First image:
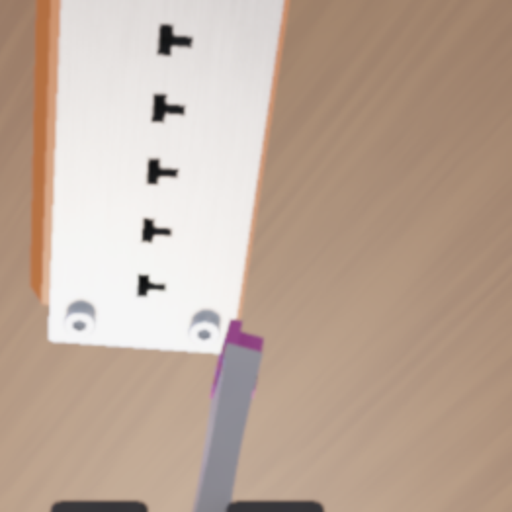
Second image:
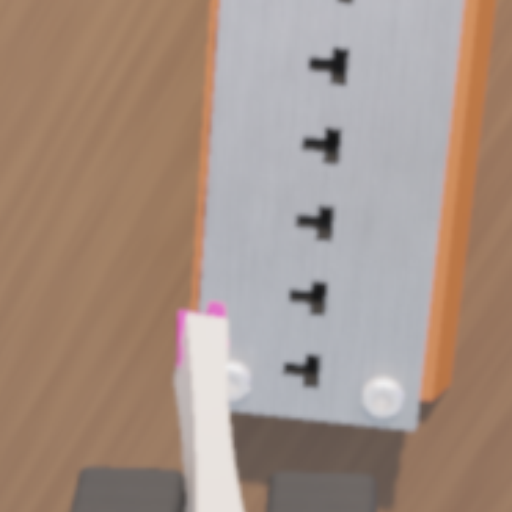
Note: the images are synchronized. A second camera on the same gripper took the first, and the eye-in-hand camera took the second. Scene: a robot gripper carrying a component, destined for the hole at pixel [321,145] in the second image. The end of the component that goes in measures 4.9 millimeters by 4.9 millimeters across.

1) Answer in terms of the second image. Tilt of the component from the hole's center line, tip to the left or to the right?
Left
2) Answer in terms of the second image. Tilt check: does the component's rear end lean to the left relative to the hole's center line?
No
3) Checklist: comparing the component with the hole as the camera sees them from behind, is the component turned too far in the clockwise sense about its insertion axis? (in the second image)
Yes
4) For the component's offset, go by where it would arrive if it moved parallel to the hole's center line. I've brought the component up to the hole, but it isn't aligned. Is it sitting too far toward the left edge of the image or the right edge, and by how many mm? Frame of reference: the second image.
The left edge, 10 mm
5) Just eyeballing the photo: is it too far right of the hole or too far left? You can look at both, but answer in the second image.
It's too far left.
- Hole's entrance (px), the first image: x=168, y=109
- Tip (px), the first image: x=244, y=336
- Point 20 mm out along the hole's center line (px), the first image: x=167, y=173
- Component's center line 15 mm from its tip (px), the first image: x=228, y=417
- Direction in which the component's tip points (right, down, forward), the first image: [0.16, -0.57, 0.81]
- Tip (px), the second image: x=198, y=319
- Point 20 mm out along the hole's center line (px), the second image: x=311, y=200
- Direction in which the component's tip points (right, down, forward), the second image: [-0.08, -0.31, 0.95]
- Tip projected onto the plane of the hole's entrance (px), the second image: x=251, y=135
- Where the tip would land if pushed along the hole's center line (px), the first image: x=230, y=116
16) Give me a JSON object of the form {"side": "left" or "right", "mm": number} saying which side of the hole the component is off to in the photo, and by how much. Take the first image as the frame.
{"side": "right", "mm": 10}
